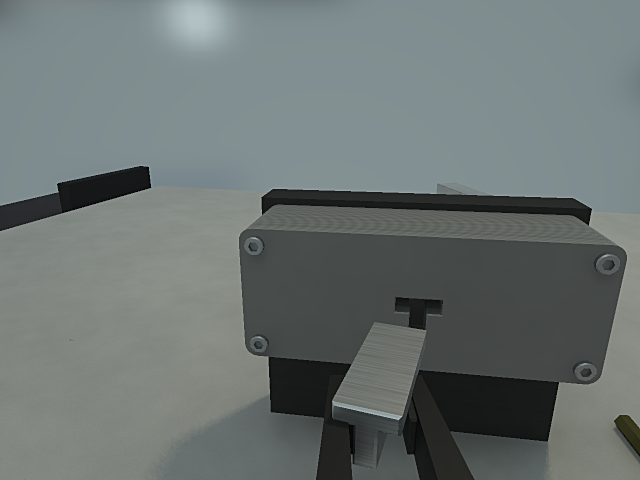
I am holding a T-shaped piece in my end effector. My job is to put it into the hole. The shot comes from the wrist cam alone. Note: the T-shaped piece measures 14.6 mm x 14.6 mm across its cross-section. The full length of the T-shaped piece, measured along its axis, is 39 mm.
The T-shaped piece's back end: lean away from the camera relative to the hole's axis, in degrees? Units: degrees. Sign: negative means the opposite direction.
-2
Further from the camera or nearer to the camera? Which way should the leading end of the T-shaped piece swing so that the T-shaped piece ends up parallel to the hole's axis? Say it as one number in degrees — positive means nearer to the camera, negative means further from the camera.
2
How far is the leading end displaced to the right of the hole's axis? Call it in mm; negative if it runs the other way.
-5.9
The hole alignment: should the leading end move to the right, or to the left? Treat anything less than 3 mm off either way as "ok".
Right
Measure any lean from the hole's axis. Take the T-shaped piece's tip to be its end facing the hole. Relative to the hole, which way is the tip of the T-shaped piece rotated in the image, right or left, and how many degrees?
Right, 10 degrees
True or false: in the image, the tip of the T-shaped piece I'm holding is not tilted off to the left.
True
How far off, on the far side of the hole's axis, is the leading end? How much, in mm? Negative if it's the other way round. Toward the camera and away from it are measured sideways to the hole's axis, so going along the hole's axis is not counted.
-1.4
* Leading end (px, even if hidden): x=399, y=348
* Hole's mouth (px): x=417, y=320
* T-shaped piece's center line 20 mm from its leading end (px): x=384, y=388
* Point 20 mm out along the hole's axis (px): x=420, y=353
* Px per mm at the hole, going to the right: 3.1
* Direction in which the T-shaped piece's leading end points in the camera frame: [0.33, -0.27, 0.90]
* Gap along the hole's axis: 19.7 mm
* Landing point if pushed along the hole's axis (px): x=399, y=316
